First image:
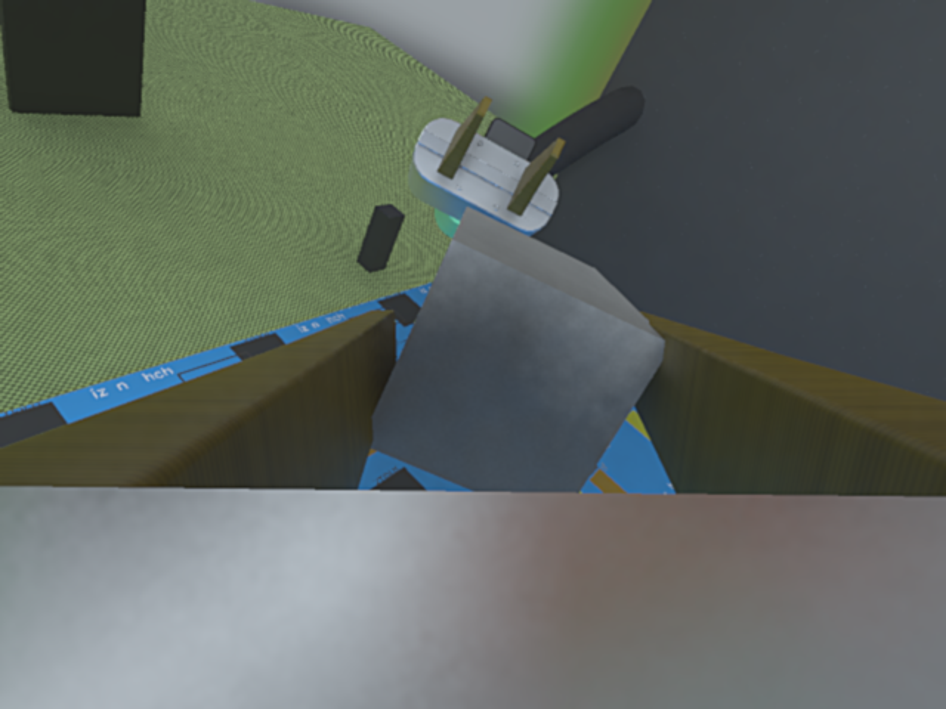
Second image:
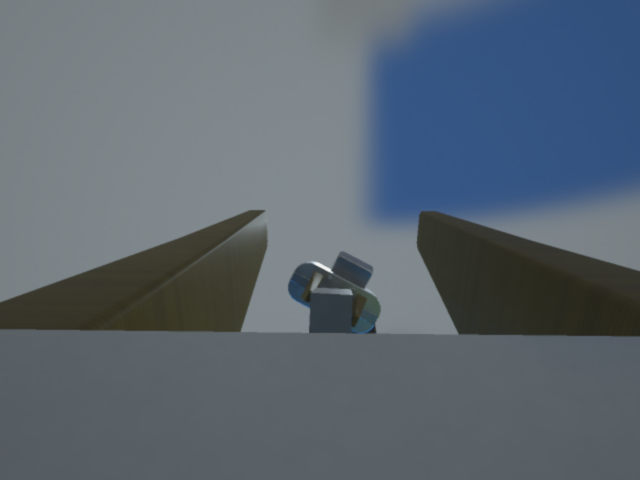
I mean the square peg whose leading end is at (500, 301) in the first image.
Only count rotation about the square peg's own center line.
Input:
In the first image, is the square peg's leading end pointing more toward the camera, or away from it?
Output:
Away
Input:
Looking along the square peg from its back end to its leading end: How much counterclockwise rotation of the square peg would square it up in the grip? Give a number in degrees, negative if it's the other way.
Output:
25
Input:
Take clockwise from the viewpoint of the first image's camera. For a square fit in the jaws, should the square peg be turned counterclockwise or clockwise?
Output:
Counterclockwise
